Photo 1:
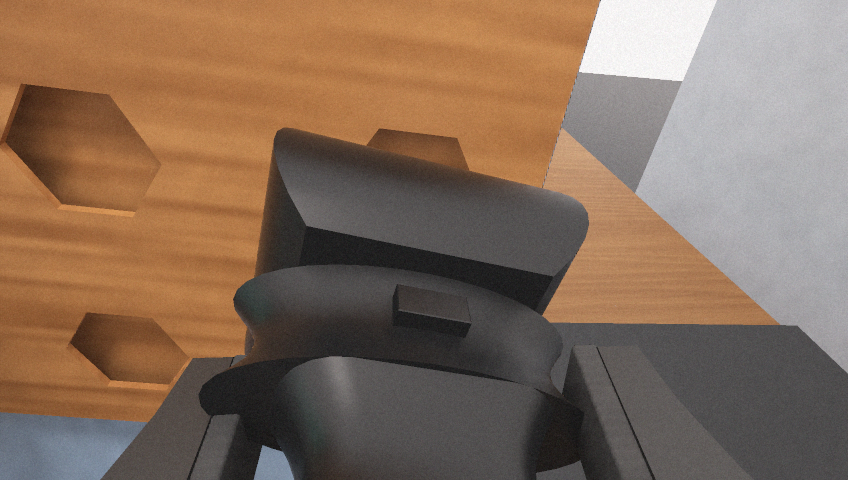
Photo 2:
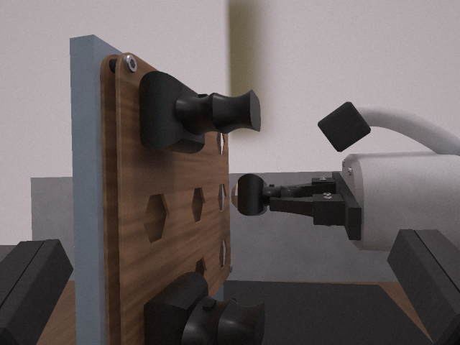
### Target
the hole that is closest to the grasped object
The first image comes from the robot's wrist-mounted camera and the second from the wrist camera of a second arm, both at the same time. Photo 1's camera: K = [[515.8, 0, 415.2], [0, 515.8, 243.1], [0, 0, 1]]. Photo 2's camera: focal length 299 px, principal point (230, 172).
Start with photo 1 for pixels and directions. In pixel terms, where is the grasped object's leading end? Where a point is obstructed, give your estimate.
(400, 212)
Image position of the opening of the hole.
(409, 192)
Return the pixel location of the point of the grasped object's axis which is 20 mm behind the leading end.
(406, 303)
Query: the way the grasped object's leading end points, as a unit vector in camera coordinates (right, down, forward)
[-0.06, -0.56, 0.82]
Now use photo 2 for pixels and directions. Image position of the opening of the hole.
(222, 197)
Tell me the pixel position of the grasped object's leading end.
(232, 196)
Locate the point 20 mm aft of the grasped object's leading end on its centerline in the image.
(259, 196)
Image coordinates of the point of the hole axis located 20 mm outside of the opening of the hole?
(248, 197)
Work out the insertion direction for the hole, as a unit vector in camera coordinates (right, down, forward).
[-0.97, 0.02, 0.25]
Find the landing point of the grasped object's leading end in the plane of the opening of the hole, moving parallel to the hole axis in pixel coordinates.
(221, 196)
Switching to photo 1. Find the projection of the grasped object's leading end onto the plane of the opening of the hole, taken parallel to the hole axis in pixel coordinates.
(400, 185)
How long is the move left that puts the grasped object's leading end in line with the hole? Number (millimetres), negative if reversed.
-1.4
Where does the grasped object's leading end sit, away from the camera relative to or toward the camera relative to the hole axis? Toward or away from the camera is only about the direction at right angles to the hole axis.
toward
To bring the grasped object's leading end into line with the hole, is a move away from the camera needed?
yes
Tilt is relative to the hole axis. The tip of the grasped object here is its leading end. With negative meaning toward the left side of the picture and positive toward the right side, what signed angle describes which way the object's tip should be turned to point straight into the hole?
+2°
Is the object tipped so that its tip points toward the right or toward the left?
Its tip points toward the left.
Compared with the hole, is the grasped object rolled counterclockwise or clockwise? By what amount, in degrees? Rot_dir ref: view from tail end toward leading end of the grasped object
8° clockwise
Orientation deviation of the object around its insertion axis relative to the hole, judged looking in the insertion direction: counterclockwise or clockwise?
clockwise
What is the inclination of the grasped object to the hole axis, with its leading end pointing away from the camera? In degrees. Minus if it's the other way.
0
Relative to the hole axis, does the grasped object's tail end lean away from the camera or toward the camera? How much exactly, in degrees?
0°
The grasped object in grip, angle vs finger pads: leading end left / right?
left
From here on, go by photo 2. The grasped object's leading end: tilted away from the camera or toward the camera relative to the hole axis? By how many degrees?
2° toward
